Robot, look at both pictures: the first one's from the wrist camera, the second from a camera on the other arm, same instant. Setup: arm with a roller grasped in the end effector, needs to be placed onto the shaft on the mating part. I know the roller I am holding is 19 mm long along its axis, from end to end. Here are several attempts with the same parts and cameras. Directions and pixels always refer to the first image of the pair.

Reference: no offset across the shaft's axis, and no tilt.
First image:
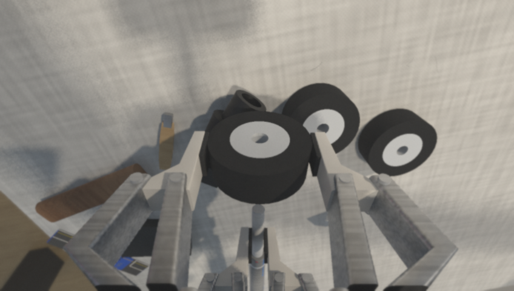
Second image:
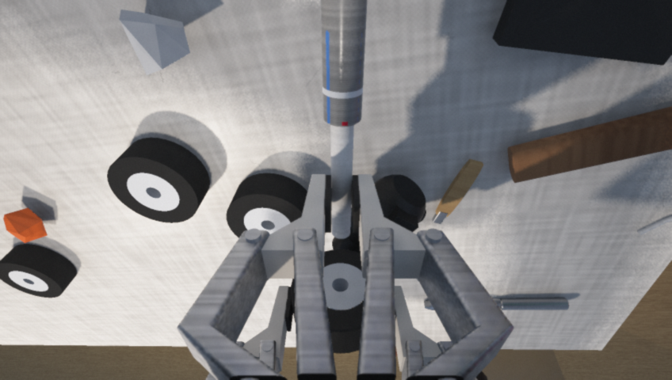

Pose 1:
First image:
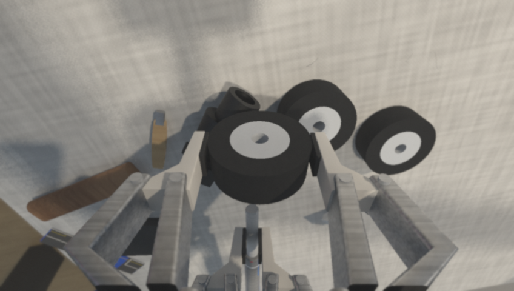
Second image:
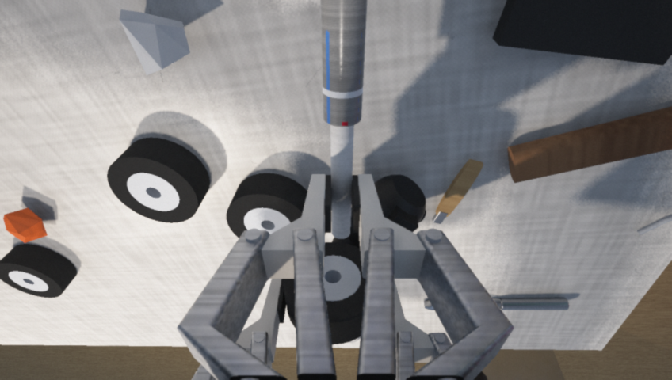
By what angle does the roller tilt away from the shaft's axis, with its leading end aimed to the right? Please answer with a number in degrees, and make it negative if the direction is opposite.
0.0

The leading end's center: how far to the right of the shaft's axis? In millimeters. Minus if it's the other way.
3.8

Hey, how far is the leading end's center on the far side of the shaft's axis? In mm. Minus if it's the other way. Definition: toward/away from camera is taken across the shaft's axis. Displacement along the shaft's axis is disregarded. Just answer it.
2.8
